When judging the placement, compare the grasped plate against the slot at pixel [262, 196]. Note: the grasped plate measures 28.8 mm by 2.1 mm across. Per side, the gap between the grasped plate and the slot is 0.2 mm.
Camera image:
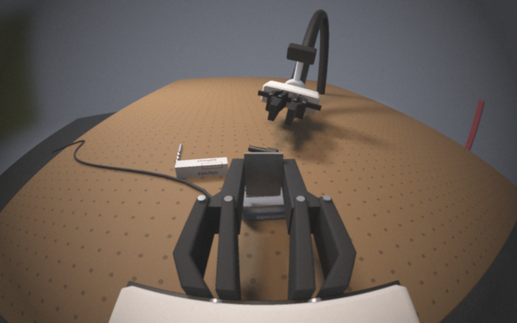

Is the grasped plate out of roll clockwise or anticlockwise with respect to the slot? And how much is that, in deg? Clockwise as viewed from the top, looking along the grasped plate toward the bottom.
clockwise, 7.3 deg
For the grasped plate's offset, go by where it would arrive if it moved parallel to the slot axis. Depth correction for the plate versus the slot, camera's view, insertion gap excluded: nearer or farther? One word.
farther
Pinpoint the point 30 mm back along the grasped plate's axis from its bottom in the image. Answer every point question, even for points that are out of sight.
[263, 164]
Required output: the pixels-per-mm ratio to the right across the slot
1.1
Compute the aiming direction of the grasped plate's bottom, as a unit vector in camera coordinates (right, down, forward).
[0.00, 0.87, 0.50]
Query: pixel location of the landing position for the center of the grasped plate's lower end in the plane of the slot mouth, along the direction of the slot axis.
[262, 201]
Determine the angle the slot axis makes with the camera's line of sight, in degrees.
50.7 deg
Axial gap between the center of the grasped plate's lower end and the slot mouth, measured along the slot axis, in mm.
6.6 mm
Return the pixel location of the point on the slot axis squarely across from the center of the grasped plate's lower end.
[262, 190]
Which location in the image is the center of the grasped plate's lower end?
[263, 195]
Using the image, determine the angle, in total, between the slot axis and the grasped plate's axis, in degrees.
2.5 deg
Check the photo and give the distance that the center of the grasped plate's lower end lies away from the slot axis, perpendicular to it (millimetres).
6.7 mm
